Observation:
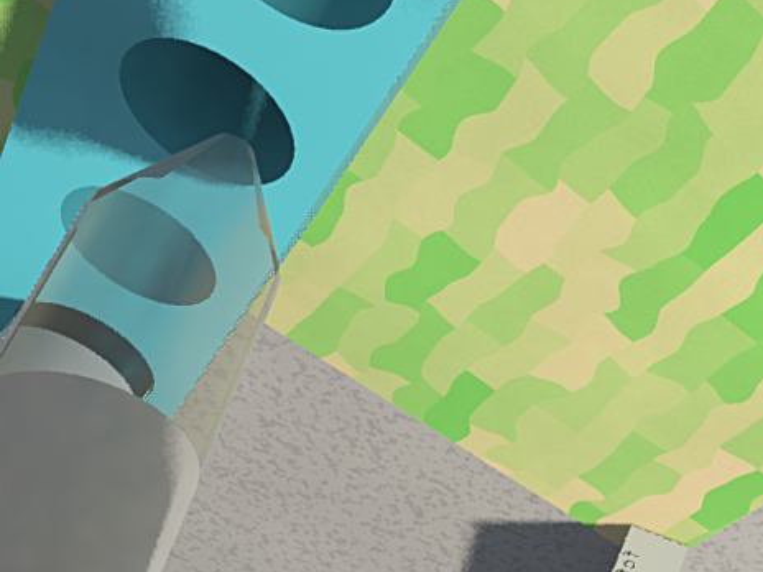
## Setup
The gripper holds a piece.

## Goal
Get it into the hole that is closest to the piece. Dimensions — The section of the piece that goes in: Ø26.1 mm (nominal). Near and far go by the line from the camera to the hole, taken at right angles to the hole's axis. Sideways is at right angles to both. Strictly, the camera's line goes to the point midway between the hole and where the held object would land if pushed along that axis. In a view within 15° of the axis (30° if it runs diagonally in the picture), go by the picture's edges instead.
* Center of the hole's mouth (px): [207, 115]
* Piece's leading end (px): [231, 152]
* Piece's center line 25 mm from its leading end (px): [176, 262]
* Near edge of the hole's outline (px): [244, 69]
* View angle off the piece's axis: 41.7°
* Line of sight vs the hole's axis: 52.0°
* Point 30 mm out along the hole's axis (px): [93, 250]
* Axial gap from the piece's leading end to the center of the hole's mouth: 4.1 mm
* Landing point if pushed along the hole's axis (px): [245, 135]

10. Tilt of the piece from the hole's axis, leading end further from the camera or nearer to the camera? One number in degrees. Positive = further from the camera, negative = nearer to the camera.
11.5

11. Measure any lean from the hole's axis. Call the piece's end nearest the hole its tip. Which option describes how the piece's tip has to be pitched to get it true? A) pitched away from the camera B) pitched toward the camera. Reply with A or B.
B

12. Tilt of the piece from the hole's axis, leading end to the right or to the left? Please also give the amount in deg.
7.2° left
